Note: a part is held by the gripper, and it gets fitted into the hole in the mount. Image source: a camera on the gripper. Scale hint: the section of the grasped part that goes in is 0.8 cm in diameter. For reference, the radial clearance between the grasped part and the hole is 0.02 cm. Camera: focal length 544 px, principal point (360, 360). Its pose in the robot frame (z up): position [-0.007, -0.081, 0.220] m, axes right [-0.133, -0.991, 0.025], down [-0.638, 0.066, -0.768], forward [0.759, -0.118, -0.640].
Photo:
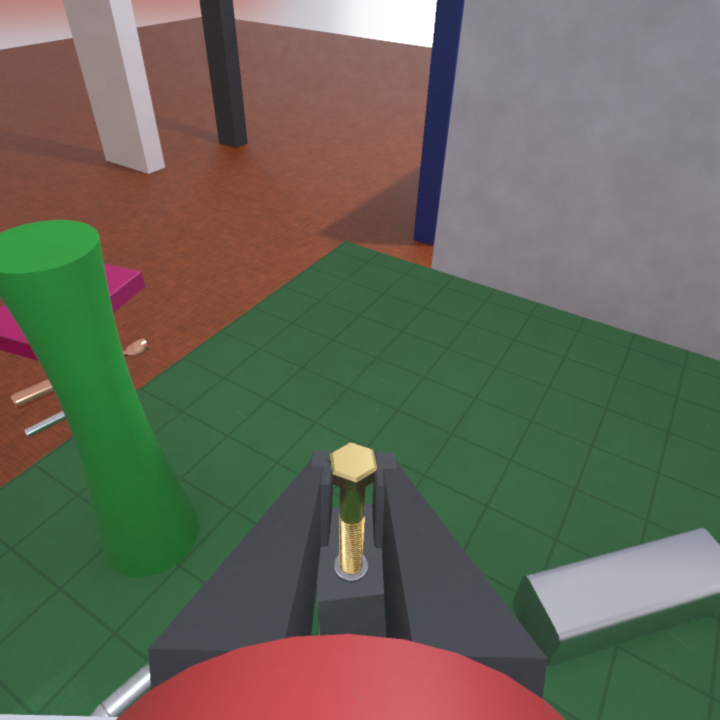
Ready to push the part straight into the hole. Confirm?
No. Move the part 6 mm away from the camera. Then push it straight in.
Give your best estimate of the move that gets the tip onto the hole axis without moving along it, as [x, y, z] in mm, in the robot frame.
[6.4, -1.1, 0.0]
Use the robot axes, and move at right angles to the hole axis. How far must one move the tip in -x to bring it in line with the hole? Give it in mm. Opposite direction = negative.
-6
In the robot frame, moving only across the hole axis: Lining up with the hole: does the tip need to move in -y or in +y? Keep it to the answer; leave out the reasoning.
-y
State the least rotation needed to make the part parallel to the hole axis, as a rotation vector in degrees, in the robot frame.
[0, 0, 0]
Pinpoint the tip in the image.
(350, 564)
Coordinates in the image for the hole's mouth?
(351, 563)
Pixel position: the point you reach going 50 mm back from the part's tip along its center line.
(353, 471)
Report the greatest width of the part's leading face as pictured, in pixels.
22 px
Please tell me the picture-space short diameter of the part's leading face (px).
21 px
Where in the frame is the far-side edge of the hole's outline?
(351, 553)
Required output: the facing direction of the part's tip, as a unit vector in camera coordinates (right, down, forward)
[-0.03, 0.77, 0.64]
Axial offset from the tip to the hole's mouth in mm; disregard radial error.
11 mm
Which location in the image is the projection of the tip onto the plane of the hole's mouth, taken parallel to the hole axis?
(350, 580)
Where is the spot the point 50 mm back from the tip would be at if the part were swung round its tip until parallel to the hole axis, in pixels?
(353, 471)
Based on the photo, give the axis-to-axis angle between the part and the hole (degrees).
0.0°
